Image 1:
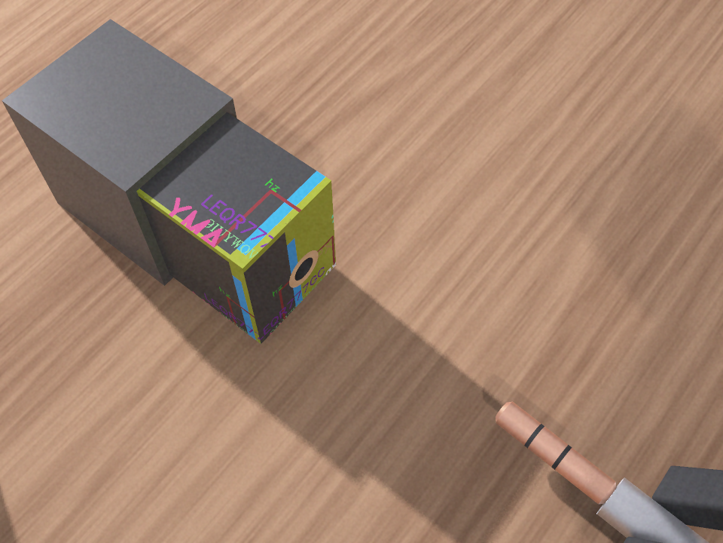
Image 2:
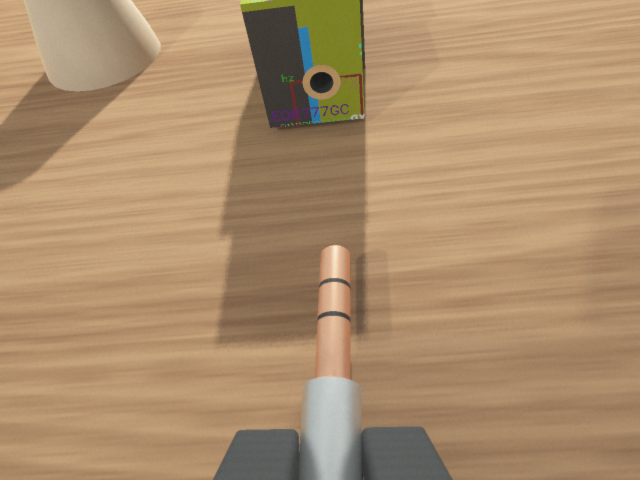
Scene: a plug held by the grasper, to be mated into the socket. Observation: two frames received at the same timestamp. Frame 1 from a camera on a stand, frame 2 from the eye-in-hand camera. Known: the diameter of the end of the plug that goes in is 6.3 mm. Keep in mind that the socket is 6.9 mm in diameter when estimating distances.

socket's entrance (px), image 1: [303, 269]
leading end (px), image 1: [501, 409]
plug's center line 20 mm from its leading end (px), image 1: [572, 466]
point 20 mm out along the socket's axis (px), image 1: [366, 313]
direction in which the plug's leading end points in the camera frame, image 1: [-0.75, -0.57, 0.34]
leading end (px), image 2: [335, 251]
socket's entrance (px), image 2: [321, 82]
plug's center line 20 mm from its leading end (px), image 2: [333, 335]
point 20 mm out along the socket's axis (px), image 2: [322, 124]
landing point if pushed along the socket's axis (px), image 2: [328, 95]
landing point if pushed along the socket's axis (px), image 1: [309, 273]
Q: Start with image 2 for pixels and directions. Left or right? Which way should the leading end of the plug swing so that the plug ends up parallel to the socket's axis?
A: left
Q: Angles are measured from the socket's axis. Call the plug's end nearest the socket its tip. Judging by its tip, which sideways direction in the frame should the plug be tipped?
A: Left
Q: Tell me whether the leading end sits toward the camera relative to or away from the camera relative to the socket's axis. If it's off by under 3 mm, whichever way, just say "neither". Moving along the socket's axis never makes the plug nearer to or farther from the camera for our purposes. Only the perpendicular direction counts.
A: away
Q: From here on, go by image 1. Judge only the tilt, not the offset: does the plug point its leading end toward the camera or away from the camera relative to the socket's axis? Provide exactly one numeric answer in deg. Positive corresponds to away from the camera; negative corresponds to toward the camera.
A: 1
